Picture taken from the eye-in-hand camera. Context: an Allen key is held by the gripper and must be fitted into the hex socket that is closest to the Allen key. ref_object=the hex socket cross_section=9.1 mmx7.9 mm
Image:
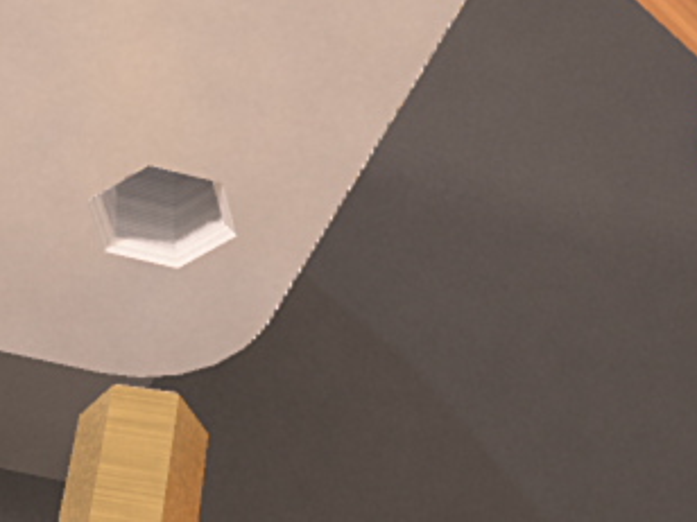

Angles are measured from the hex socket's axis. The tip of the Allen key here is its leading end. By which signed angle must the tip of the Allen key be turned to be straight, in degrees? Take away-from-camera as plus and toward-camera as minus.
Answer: -2°

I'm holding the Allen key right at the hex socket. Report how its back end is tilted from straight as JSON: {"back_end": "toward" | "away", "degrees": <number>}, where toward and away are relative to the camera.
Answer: {"back_end": "toward", "degrees": 2}

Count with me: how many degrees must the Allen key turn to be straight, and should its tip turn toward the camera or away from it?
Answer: 2 degrees, toward the camera.

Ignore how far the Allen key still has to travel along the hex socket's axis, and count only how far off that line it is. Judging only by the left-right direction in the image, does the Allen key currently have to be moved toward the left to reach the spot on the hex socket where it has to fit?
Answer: No

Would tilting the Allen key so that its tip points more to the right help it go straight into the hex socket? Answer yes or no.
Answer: no

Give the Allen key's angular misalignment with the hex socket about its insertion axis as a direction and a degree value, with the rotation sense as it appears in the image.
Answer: anticlockwise 16 deg

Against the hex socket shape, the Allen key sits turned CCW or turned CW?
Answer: CCW

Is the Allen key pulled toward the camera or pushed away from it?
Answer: pushed

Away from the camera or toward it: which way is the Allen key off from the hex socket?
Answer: away

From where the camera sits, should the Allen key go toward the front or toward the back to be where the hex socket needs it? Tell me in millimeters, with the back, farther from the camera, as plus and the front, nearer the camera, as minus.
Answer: -8 mm
